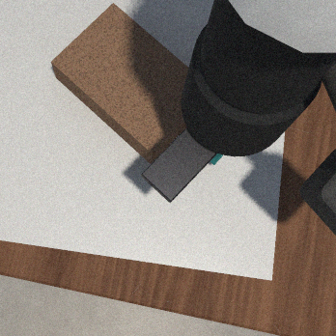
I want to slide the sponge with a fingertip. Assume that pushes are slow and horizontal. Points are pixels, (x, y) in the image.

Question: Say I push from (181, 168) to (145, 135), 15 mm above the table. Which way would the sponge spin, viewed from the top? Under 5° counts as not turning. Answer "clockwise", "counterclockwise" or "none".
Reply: clockwise
